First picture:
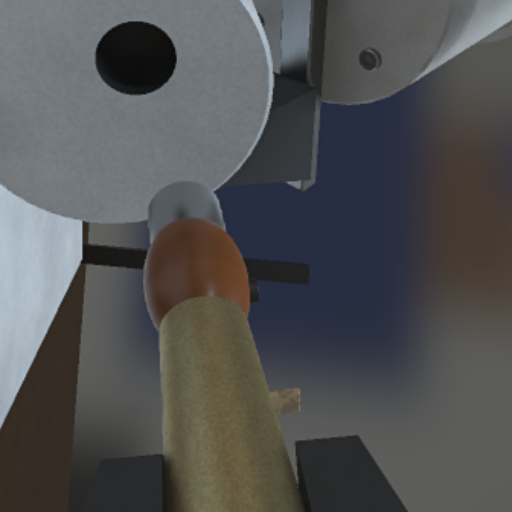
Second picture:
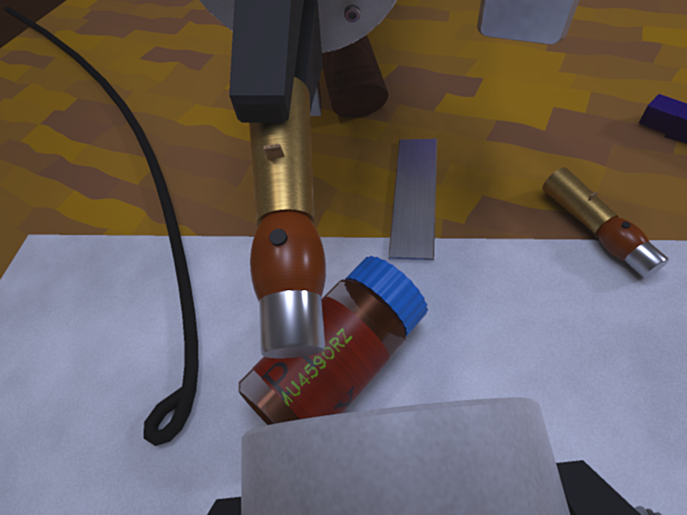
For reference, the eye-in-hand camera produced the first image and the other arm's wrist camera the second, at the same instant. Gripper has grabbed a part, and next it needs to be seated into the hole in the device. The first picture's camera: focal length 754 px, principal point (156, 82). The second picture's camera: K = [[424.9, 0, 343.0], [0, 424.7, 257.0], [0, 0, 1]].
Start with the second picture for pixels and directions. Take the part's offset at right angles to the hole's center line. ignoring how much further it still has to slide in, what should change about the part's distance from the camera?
make it farther
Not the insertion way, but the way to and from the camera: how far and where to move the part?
5.0 mm farther from the camera
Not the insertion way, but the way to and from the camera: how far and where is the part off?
5.0 mm too close to the camera
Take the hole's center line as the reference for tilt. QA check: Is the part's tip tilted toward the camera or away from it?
The tip is tilted 2.3° away from the camera.
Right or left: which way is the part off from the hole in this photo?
It's off to the left.
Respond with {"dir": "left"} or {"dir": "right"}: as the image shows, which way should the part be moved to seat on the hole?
{"dir": "right"}
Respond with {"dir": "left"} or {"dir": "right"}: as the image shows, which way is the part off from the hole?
{"dir": "left"}
